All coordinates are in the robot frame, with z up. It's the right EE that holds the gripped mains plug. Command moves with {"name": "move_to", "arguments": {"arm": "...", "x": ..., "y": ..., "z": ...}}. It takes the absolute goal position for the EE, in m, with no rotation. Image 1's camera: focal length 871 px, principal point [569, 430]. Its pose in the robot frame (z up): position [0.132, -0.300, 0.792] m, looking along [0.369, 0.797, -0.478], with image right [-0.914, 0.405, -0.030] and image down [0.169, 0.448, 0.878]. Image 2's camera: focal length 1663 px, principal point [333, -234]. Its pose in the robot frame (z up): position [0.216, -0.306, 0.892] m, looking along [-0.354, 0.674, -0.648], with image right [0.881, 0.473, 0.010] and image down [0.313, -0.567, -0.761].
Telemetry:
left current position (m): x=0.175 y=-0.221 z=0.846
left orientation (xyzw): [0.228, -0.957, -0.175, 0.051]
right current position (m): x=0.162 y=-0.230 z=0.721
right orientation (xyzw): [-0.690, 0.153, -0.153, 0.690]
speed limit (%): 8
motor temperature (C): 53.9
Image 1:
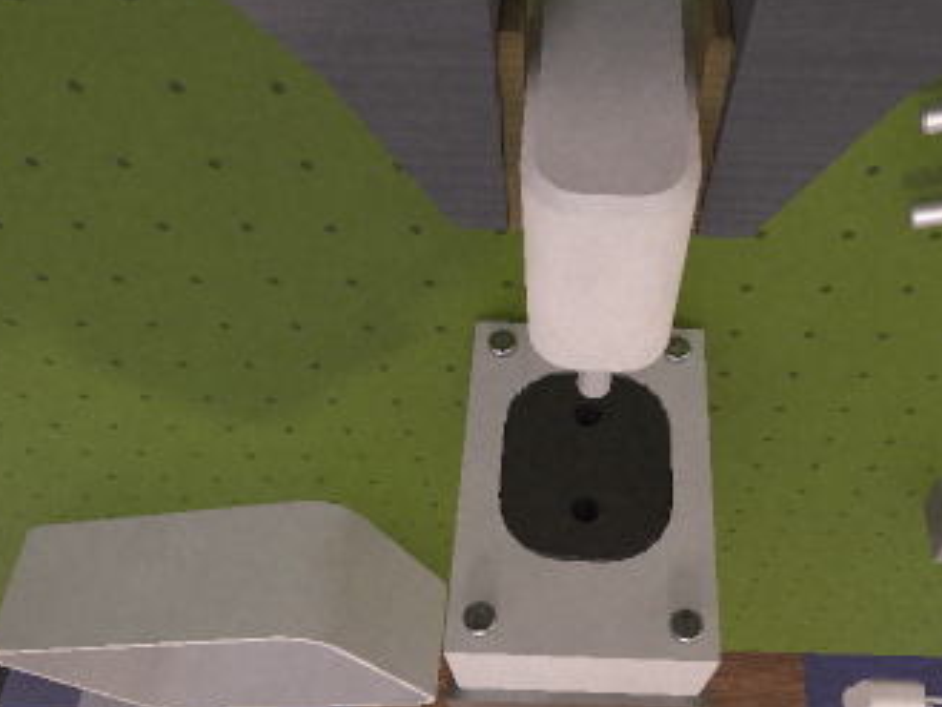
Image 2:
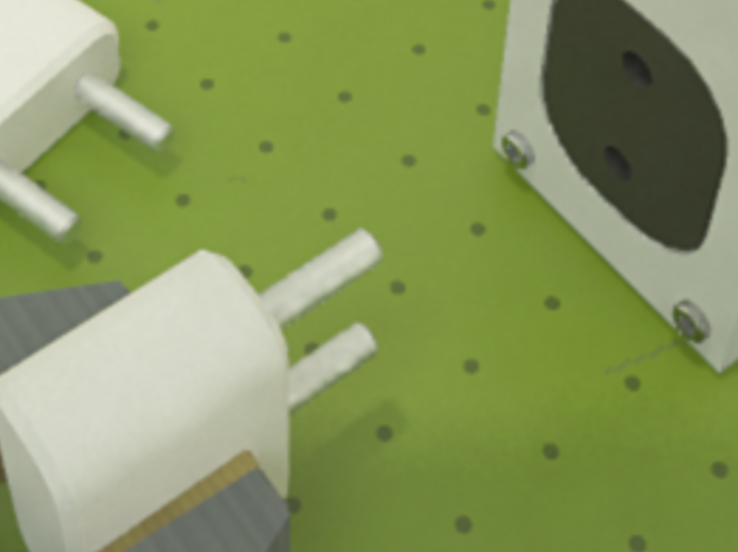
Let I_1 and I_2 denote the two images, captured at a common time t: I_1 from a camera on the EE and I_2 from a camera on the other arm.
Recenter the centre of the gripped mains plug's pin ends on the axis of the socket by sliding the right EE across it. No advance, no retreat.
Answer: {"name": "move_to", "arguments": {"arm": "right", "x": 0.162, "y": -0.230, "z": 0.721}}

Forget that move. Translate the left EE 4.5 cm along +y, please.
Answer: {"name": "move_to", "arguments": {"arm": "left", "x": 0.175, "y": -0.176, "z": 0.846}}
